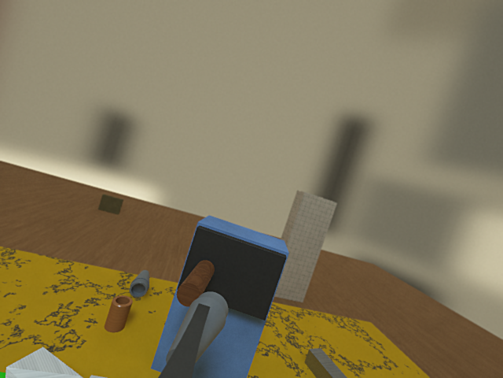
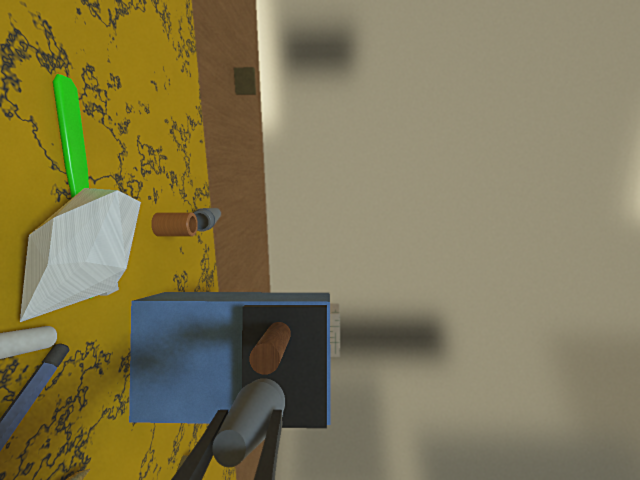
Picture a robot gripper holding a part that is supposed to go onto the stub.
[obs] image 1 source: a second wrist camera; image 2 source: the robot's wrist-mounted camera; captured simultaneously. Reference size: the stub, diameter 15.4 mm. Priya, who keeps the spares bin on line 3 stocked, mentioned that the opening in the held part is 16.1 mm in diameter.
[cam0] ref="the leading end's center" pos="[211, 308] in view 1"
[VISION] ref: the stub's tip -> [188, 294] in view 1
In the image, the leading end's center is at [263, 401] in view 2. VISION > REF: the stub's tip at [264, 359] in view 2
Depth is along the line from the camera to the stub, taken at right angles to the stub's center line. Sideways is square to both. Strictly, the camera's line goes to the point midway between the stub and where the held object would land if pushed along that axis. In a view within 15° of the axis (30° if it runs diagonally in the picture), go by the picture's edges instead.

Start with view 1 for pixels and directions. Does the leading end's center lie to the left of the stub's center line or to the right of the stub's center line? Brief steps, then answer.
Leading end at [211, 308], stub at [188, 294]
Gap along the axis ≈ 7.3 mm
Pushed straight on, it lands at [214, 302]
Its miss has a component of 26.2 px to the right
Scale that way ≈ 1.57 px/mm
Offset = 26.2 / 1.57 = 16.7 mm
=> Right

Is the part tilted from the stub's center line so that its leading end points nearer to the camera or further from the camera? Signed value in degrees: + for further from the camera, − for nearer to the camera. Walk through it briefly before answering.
If it were straight, the part would be seen about 30° from end-on
It's seen about 35° from end-on
Its rear end leans 35 - 30 = 5° further from the camera, so its leading end points nearer to the camera
=> -5

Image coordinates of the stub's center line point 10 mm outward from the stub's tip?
[183, 302]

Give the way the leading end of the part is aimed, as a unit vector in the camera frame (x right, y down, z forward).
[0.18, -0.06, 0.98]

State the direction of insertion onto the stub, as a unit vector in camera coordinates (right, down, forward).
[0.05, -0.03, 1.00]

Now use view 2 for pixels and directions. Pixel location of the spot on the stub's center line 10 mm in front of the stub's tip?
[260, 366]

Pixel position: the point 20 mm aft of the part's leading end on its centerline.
[250, 419]

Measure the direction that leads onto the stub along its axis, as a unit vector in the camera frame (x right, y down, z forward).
[0.02, 0.03, 1.00]

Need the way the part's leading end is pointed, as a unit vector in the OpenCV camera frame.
[0.10, 0.15, 0.98]

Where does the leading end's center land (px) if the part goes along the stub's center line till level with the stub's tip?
[266, 393]

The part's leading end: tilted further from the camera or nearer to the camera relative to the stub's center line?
Further

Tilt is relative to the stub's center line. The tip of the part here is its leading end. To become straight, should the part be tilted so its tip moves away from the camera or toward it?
It should be tilted so its tip moves toward the camera.

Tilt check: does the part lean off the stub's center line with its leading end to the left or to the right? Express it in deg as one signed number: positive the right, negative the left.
7

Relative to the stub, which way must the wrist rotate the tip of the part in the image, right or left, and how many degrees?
Left, 7 degrees
